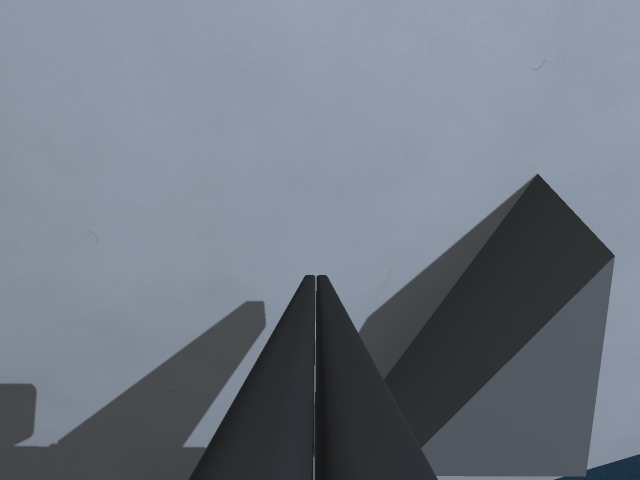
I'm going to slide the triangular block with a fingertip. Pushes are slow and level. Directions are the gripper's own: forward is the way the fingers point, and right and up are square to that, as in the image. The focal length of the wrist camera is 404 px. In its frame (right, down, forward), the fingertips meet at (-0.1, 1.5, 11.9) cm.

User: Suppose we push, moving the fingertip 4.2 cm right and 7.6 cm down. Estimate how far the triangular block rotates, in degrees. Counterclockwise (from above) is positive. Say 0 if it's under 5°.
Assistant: 24
